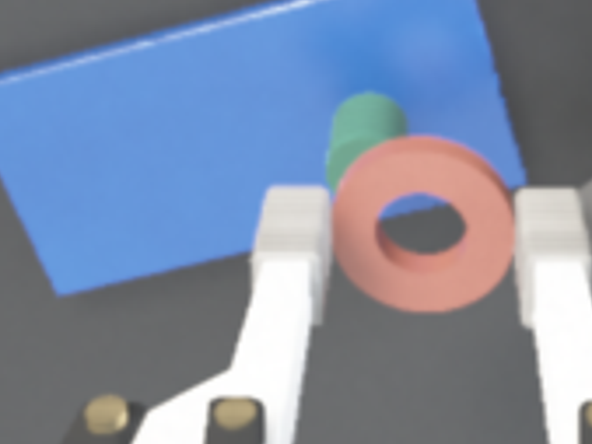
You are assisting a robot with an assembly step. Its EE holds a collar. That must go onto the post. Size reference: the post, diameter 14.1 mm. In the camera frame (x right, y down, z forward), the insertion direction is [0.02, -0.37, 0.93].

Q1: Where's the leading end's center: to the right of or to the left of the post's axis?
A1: Right
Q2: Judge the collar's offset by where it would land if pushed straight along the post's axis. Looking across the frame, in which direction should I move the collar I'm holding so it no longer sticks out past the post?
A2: To the left.
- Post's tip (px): (366, 173)
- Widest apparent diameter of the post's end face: 82 px
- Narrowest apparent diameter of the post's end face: 70 px
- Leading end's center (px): (424, 216)
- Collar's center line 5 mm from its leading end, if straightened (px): (424, 234)
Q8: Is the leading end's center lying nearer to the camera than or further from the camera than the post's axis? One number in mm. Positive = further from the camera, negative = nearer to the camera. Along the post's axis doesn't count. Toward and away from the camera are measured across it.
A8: -1.4
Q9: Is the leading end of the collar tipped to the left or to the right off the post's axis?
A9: Right
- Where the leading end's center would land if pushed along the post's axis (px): (424, 169)
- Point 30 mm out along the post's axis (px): (356, 281)
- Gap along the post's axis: 14.2 mm
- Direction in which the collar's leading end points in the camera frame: [0.10, -0.34, 0.93]
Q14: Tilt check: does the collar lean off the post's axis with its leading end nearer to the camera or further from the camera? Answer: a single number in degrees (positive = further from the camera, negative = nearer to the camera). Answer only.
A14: +1
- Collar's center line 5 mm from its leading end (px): (421, 233)
